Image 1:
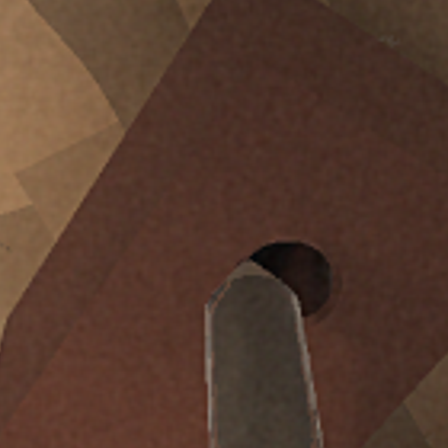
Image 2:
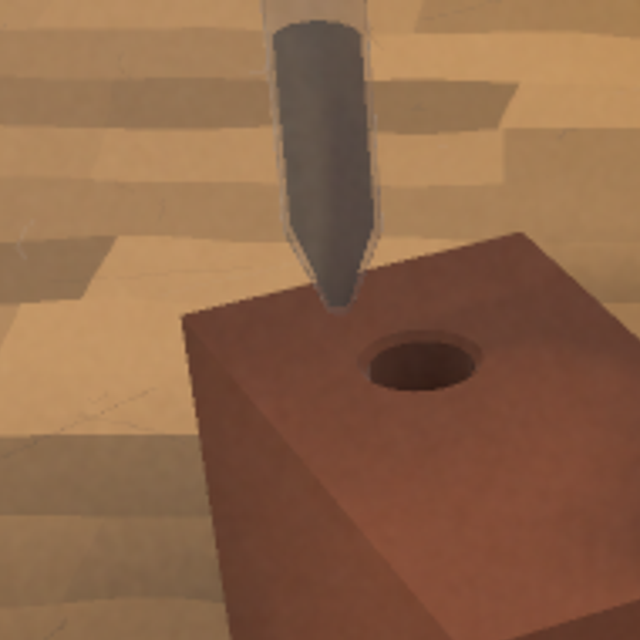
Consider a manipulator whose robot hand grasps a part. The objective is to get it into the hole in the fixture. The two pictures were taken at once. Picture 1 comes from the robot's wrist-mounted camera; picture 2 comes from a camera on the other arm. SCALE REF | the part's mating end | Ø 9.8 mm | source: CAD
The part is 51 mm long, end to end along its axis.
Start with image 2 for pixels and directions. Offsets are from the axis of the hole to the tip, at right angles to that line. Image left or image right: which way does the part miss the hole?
Image left
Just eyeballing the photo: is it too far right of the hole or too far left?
It's too far left.
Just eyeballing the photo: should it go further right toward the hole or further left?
It should go further right.
